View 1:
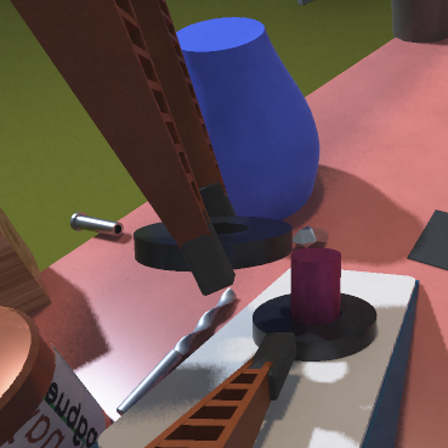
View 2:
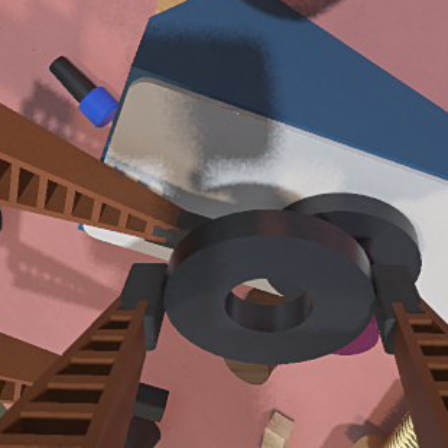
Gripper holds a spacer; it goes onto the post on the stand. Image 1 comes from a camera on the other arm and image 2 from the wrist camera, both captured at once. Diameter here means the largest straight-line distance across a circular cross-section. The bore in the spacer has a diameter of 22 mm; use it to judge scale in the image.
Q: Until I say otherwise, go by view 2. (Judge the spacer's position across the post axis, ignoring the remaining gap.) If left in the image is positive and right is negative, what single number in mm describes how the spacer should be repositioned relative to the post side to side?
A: -20.8 mm
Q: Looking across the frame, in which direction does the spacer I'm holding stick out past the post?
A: To the left.
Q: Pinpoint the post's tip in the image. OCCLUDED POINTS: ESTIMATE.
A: [343, 335]
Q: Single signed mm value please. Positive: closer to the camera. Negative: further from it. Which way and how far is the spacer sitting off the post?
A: 37.6
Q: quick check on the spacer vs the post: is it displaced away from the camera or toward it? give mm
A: toward the camera, 37.6 mm
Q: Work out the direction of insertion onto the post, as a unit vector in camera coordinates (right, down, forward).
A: [0.10, -0.61, 0.78]
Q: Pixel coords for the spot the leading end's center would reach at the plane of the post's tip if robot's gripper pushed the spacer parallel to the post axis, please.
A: [269, 252]
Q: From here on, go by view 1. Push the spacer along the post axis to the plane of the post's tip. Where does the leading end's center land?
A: [218, 275]
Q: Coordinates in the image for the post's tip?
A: [316, 254]
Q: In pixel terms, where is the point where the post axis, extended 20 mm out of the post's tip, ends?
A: [316, 207]
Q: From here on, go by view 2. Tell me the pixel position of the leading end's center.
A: [268, 279]
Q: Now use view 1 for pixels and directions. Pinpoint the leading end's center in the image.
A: [217, 251]
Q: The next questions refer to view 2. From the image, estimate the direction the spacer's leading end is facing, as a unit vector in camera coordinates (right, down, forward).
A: [0.05, -0.61, 0.79]
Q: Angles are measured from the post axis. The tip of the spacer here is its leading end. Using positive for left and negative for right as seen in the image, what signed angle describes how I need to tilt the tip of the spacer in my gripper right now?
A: -3°
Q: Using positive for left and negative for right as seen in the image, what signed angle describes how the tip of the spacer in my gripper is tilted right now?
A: 3°
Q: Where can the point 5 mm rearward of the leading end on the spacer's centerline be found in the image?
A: [268, 295]
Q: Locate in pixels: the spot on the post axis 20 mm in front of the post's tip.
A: [346, 400]
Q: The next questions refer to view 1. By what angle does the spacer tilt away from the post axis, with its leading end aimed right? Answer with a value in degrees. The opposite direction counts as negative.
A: 0
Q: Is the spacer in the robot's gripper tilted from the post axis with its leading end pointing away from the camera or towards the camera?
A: Towards
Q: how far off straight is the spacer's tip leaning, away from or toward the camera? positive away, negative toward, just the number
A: -3°
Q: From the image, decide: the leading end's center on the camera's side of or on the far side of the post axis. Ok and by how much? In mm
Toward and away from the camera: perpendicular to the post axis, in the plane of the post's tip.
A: 22.1 mm to the camera's side
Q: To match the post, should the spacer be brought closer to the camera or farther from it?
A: Farther
